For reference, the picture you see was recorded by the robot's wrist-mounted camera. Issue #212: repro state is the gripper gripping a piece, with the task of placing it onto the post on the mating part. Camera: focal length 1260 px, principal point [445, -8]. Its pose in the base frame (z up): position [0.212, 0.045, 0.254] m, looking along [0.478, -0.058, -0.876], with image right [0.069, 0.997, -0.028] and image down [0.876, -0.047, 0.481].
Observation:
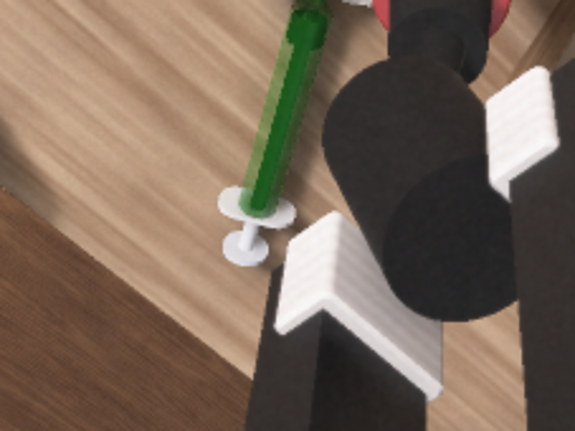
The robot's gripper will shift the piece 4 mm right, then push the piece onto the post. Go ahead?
Not yet. Swing the piece's back end 19° left and 10° to the far side, pivoting on its leading end. Then make that move, and guide it straight on.

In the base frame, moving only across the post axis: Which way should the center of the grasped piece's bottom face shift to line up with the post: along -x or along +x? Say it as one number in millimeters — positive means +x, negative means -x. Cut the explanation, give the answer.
1

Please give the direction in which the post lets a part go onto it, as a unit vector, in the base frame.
[0.00, 0.00, -1.00]

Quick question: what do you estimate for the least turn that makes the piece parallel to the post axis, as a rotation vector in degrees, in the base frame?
[21, 7, 0]
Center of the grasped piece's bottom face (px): [399, 129]
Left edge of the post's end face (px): [417, 91]
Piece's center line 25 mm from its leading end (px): [464, 225]
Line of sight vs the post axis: 33°
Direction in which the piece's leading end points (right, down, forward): [-0.32, -0.33, 0.89]
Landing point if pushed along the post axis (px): [404, 88]
